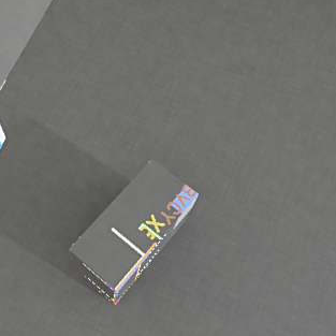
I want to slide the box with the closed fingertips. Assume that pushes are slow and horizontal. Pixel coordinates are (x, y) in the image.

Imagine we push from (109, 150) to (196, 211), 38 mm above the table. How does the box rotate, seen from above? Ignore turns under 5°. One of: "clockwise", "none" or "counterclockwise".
clockwise
